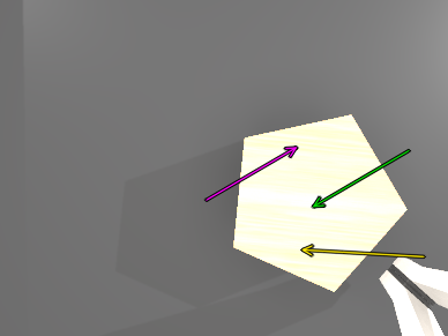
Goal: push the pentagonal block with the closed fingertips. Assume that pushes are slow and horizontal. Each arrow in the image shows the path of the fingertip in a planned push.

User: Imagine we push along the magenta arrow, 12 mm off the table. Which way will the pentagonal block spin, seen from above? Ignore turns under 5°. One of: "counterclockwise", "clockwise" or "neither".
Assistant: clockwise
